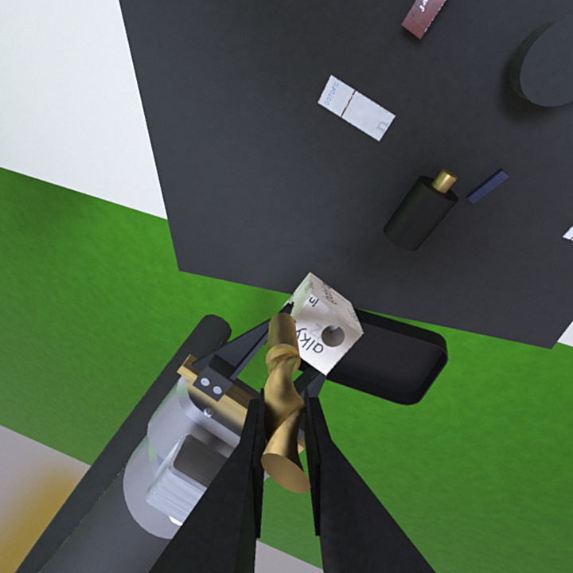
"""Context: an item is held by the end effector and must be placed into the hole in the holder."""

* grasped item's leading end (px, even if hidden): (282, 324)
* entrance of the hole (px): (332, 336)
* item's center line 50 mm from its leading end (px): (283, 383)
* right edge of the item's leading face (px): (292, 323)
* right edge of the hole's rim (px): (344, 336)
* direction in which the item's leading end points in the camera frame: [-0.02, -0.20, 0.98]
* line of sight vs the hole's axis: 24°
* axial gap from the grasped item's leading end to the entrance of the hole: 16.1 mm
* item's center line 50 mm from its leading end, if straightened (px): (269, 393)
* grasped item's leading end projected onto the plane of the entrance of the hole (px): (284, 311)
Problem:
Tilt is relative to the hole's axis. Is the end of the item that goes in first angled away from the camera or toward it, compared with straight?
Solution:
away
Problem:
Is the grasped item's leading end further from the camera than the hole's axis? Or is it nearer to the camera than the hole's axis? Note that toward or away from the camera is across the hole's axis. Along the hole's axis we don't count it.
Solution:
nearer
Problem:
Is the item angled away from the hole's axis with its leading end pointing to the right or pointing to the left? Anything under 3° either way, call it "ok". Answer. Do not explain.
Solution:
left
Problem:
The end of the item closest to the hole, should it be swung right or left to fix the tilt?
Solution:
It should be swung right.
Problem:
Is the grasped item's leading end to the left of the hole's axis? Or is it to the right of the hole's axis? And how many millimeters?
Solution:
left, 22.2 mm
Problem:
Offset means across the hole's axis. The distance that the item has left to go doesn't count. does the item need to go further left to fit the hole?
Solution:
no
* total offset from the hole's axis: 25.7 mm
